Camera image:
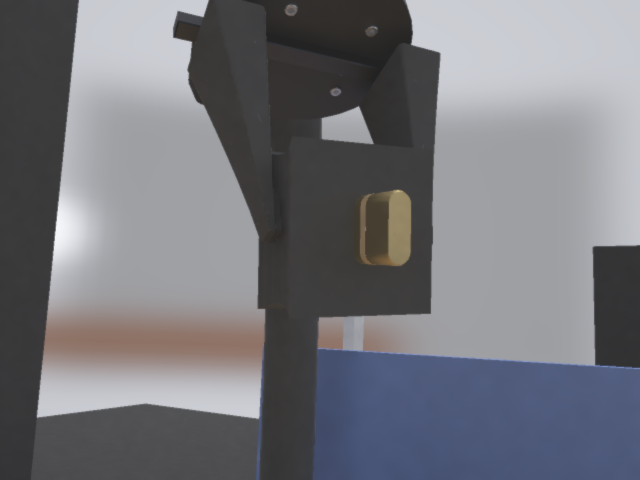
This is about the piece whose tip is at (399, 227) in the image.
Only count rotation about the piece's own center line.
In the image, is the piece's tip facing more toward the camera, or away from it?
toward

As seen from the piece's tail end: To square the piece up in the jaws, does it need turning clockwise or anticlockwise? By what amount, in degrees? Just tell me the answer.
anticlockwise, 4°

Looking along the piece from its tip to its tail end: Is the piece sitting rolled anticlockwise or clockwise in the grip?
anticlockwise

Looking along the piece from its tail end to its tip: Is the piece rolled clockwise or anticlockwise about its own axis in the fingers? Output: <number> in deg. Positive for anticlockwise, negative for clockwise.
-4
